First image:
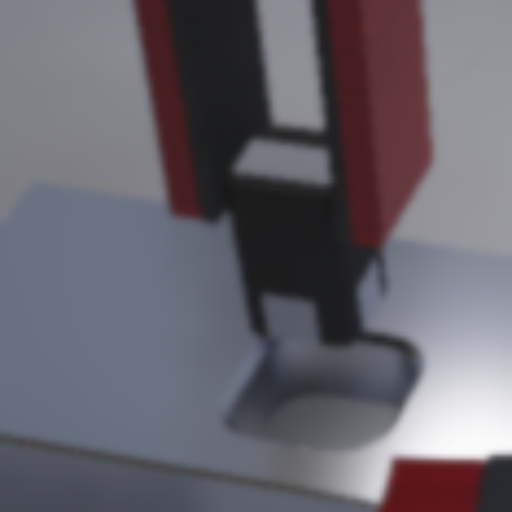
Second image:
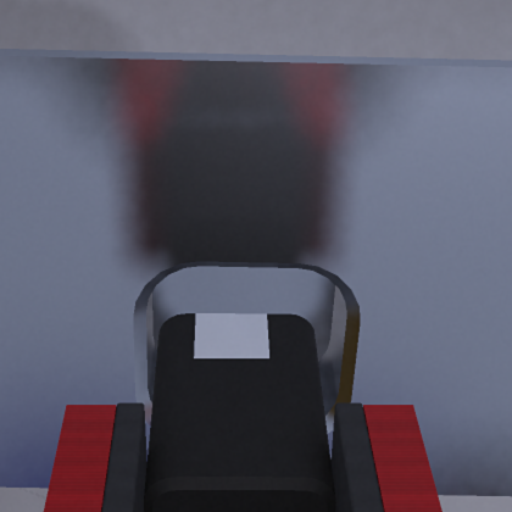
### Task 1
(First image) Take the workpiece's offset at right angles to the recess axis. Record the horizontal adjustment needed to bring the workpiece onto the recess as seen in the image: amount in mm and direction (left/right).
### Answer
1 mm left
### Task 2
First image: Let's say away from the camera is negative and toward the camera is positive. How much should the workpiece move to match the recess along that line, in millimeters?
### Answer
+4 mm
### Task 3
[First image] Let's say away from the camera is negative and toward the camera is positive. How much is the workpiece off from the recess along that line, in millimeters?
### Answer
-4 mm
